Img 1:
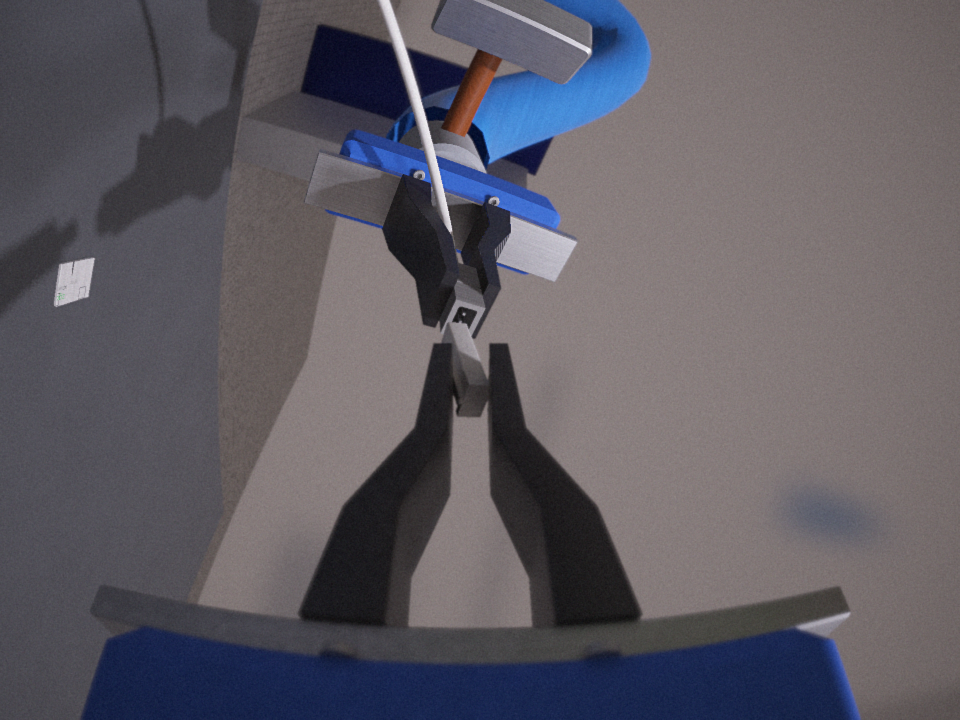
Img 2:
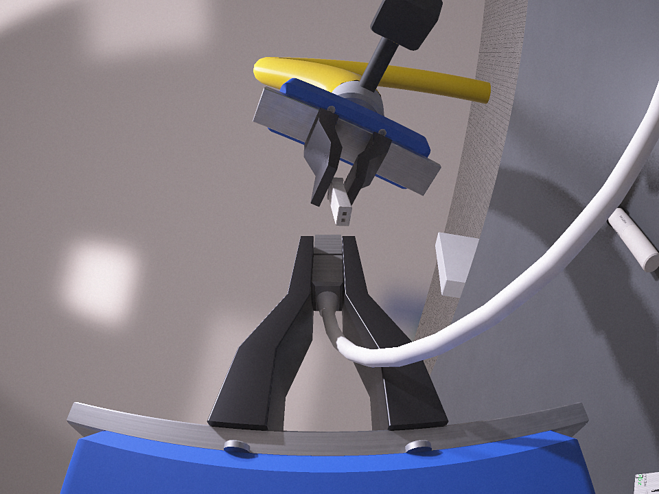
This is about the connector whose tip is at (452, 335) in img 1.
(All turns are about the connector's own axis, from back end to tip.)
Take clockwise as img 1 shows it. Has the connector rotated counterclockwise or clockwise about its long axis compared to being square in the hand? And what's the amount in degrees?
clockwise, 16°

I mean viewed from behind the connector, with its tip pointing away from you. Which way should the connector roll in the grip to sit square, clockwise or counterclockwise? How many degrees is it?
counterclockwise, 16°

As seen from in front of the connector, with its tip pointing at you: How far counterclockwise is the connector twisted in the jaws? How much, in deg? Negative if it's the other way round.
16
